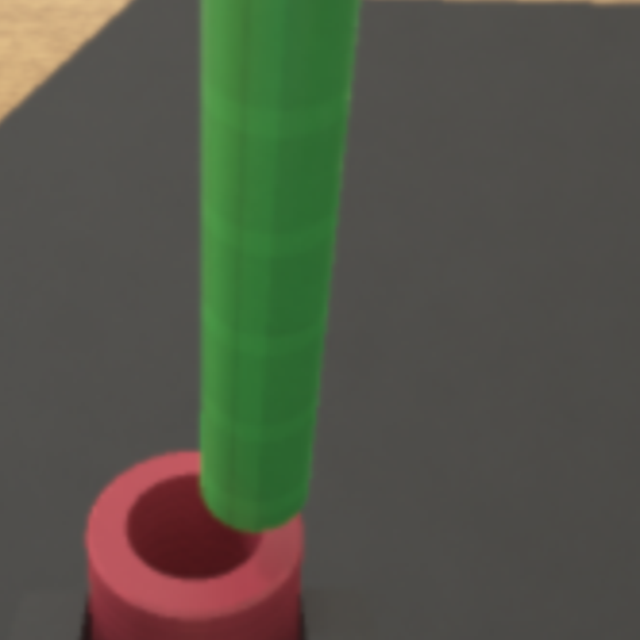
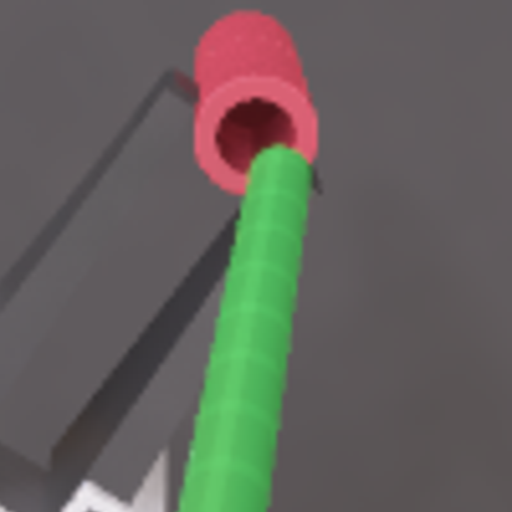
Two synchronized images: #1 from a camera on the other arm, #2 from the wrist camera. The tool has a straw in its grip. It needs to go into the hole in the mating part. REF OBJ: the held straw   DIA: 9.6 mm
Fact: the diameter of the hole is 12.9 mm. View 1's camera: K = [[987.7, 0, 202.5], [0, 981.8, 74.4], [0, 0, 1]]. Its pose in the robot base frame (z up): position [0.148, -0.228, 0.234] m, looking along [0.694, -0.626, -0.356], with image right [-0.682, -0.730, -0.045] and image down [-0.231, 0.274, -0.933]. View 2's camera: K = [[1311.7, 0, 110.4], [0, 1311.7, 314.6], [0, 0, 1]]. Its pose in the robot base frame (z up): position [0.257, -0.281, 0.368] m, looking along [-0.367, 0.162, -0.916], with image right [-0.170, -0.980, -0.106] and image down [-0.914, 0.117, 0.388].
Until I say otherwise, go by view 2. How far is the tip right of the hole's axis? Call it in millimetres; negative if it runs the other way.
3
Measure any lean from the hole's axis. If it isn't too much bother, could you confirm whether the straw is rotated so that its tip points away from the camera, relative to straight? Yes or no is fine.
No
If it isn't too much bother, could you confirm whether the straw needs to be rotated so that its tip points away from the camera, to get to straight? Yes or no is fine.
Yes
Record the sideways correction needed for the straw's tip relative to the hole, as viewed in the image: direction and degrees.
Left, 9°
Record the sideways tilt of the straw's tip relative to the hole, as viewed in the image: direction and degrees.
Right, 9°
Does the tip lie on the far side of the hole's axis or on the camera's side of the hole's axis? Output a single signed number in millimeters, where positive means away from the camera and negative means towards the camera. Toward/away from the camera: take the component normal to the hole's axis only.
5
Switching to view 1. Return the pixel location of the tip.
(254, 481)
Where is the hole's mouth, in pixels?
(195, 523)
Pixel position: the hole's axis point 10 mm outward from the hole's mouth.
(194, 436)
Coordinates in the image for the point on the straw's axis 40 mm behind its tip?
(274, 124)
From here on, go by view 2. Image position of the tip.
(280, 174)
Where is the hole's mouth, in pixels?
(255, 137)
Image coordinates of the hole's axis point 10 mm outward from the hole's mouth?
(258, 155)
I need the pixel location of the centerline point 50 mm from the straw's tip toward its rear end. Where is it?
(247, 366)
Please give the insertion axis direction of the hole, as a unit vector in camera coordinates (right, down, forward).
[0.06, -0.40, 0.92]
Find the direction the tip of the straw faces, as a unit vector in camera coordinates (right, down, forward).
[0.19, -0.57, 0.80]
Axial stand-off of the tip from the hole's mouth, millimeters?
6 mm
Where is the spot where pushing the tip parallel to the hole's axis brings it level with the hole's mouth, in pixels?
(278, 162)
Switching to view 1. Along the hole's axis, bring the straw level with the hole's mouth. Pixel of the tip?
(253, 534)
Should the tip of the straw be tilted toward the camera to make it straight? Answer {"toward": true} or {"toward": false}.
{"toward": true}
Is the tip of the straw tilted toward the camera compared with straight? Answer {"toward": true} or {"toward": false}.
{"toward": false}
